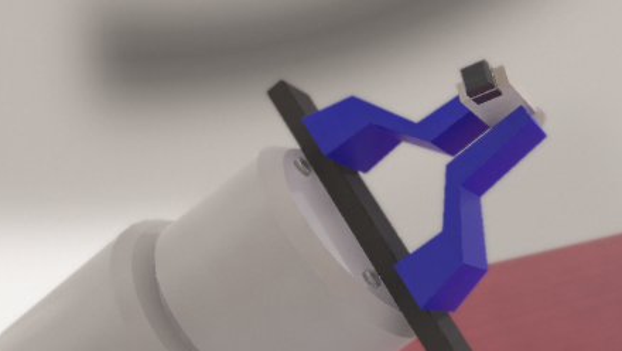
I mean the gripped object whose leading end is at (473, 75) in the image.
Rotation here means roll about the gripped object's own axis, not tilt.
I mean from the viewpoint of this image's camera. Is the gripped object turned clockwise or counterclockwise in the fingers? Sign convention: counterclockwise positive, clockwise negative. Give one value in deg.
-18
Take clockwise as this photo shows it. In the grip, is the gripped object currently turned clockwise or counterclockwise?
Clockwise
